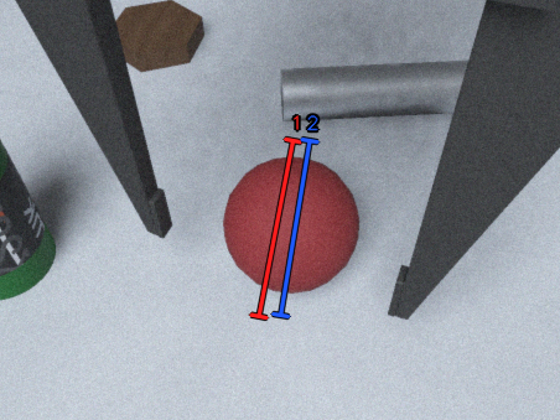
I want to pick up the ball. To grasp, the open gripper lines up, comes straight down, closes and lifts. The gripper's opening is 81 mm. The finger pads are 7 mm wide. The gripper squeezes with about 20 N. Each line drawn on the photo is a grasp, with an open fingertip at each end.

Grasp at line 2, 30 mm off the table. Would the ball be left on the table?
No.
